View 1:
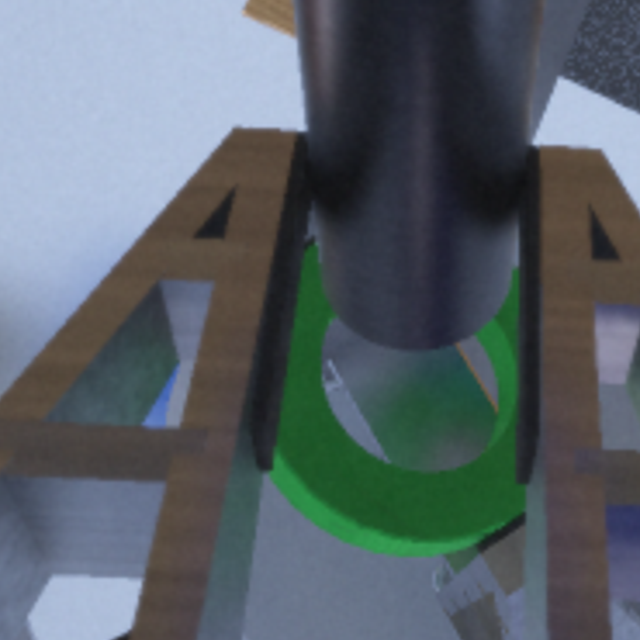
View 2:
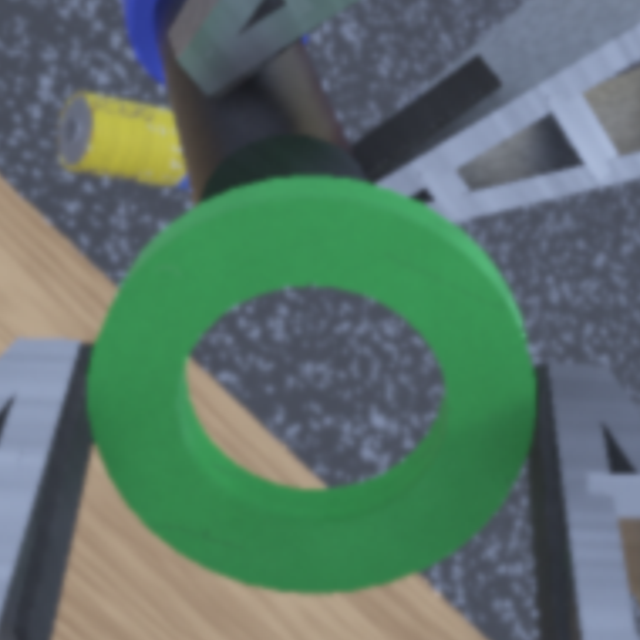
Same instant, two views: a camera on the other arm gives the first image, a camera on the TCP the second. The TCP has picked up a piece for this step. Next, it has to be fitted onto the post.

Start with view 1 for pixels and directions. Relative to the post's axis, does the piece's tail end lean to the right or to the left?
Left

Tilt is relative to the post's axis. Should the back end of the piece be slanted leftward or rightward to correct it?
It should be slanted rightward.

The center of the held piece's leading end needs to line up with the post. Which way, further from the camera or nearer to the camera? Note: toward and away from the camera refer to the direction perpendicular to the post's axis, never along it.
Nearer

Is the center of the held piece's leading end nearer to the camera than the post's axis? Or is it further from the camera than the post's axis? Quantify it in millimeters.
2.1 mm further

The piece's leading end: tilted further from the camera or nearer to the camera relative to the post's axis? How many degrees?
5 degrees nearer
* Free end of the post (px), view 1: [416, 265]
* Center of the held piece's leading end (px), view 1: [421, 369]
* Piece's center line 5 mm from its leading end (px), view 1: [406, 387]
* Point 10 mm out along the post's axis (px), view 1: [416, 324]
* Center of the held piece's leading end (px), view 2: [317, 378]
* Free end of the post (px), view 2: [285, 211]
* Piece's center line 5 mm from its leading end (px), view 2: [314, 408]
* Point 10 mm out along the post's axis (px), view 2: [305, 271]
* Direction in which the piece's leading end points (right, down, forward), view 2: [-0.04, -0.40, 0.92]
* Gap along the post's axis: 22.6 mm
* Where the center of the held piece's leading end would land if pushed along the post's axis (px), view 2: [269, 227]
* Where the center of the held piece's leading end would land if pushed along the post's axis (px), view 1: [423, 244]

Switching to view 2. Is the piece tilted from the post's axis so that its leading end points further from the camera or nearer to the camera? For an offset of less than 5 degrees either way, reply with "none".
Further

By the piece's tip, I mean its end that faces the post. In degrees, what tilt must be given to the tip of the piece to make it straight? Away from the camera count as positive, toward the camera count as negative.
-15°
